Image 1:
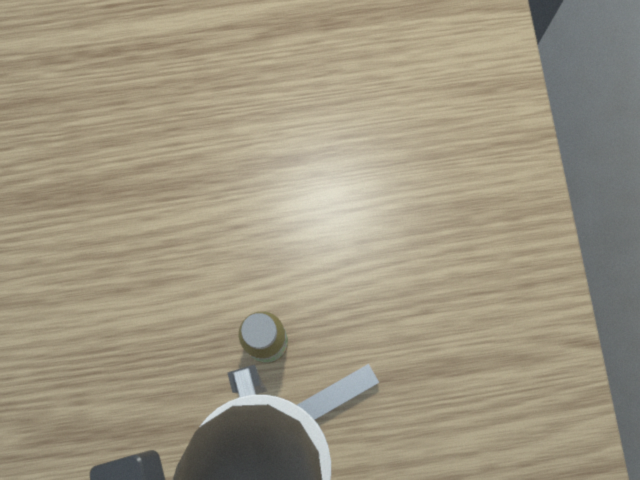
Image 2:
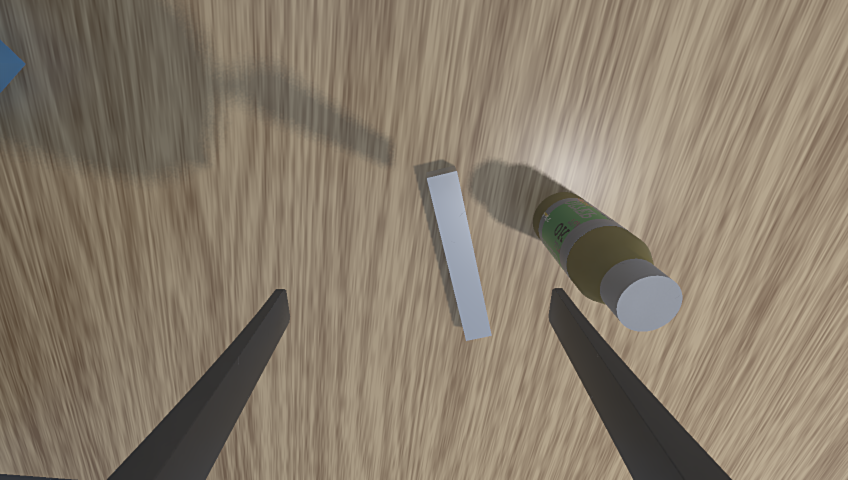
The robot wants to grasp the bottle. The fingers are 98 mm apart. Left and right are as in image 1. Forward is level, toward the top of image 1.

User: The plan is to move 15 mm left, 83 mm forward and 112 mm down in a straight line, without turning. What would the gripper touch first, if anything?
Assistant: The bottle
